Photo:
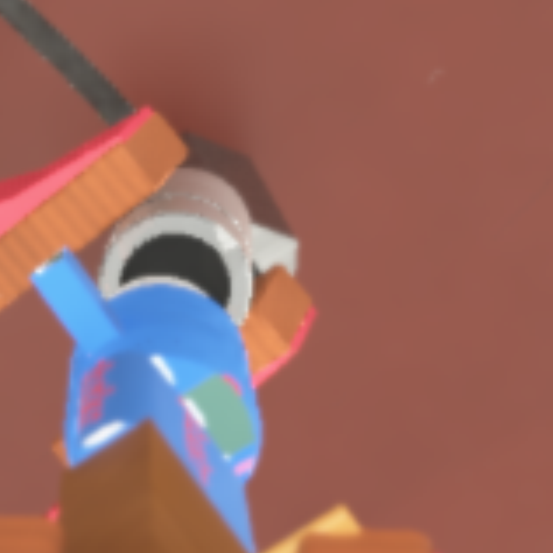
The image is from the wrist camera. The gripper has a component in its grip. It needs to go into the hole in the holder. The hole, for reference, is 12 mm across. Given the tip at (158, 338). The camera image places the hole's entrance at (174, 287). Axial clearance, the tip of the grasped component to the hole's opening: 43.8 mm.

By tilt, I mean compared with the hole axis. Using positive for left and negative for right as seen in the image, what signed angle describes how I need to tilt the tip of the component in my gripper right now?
-4°

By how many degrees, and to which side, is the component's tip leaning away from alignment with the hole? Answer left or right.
4 degrees, left

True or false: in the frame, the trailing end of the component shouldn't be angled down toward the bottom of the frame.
True

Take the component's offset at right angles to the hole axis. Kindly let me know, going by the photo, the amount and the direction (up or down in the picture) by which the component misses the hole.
Up, 7 mm

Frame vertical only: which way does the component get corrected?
Toward the bottom
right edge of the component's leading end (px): (221, 337)
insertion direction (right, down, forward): [0.04, -0.23, 0.97]
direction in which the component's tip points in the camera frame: [-0.03, -0.27, 0.96]
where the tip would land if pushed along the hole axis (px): (179, 226)
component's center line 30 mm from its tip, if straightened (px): (133, 466)
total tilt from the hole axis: 4°
